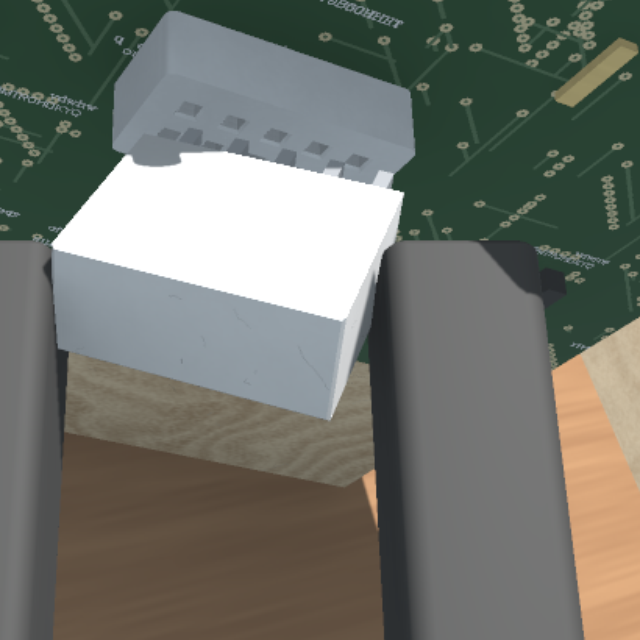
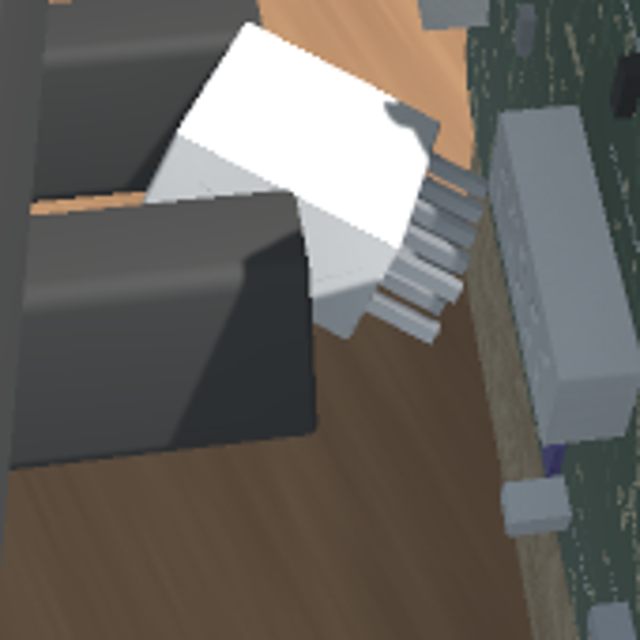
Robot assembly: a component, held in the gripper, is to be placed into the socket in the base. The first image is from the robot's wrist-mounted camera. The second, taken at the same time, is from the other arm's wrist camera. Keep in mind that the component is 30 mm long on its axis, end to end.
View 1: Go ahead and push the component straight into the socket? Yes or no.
No. Tilt the component's rear end 17 degrees to the right and 28 degrees further from the camera, pivoting on its leading end. Twist it 27 degrees clockwise, as seen from its rear end. Shift the component 2.3 mm to the left and 3.9 mm further from the camera. Then slide it straight in.
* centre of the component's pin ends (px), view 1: (286, 178)
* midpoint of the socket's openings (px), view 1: (264, 150)
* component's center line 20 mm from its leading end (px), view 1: (226, 276)
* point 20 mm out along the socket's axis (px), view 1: (267, 312)
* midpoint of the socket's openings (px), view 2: (521, 274)
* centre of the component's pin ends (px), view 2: (461, 259)
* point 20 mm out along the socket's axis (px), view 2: (323, 296)
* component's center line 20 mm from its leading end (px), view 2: (281, 165)
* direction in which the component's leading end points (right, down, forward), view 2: [0.89, 0.46, -0.03]
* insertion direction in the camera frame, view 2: [0.99, -0.08, 0.12]
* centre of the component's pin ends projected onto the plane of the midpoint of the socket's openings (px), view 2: (525, 252)
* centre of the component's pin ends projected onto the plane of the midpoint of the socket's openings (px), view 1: (285, 128)
